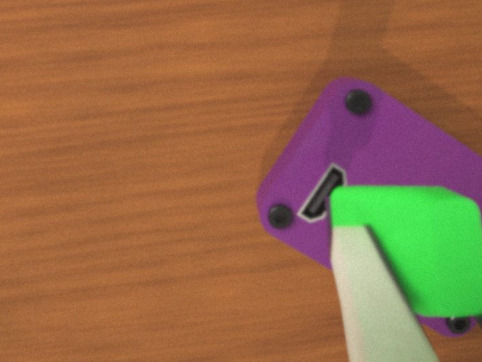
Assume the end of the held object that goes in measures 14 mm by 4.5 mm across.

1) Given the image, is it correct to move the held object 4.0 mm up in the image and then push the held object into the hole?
Not yet. Tilt the held object's back end 7° left and 19° down in the image, pivoting on its tip. Turn it 33° clockwise, as seen from its back end. Then make that move, and slide it straight in.
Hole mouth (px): (324, 195)
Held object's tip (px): (335, 226)
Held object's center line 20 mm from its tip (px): (378, 236)
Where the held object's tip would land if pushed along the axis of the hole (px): (325, 210)
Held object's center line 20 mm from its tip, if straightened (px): (365, 272)
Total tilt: 20°
